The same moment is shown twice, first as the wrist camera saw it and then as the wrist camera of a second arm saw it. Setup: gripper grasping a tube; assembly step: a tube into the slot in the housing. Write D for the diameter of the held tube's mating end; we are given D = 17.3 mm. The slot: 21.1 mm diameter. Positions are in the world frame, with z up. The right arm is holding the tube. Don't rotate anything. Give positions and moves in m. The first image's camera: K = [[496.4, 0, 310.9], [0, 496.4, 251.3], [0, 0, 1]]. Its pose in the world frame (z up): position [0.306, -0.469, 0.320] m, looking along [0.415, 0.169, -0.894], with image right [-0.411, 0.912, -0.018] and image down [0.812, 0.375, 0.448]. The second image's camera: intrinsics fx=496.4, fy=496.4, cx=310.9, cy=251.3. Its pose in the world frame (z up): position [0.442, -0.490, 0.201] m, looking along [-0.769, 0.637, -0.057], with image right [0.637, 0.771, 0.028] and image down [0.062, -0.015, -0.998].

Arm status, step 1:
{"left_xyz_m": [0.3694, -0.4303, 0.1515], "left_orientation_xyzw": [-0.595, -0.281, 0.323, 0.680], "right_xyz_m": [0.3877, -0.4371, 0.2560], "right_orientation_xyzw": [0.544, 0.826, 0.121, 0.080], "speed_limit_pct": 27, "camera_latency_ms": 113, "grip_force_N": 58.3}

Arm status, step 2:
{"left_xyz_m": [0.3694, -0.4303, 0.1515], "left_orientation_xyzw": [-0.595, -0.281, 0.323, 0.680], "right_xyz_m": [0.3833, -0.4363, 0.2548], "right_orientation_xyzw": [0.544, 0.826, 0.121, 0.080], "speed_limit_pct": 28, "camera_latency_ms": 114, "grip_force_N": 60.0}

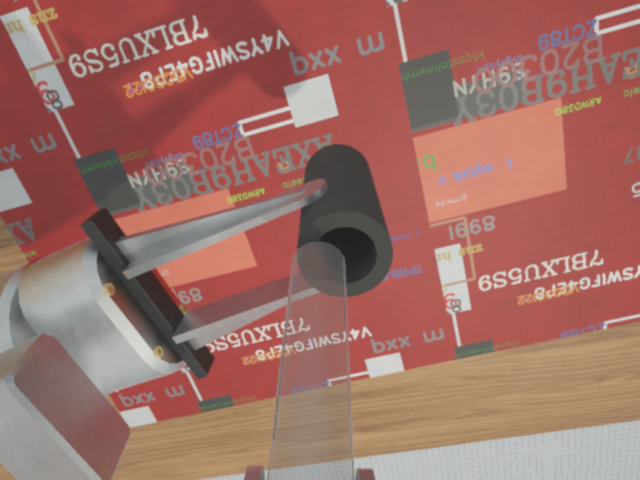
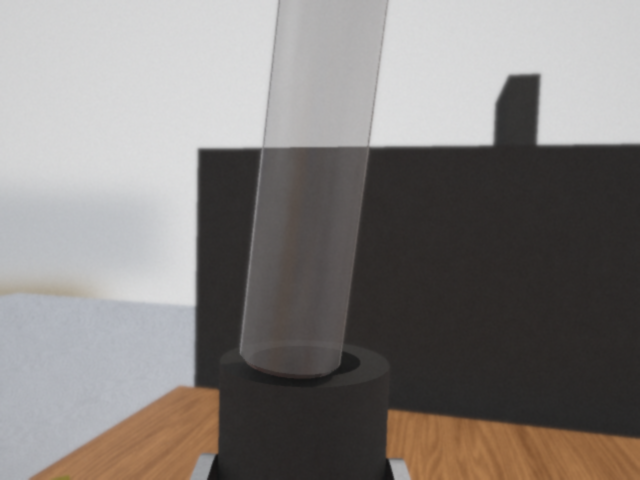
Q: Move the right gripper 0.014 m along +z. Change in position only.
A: [0.0000, 0.0000, 0.0140]
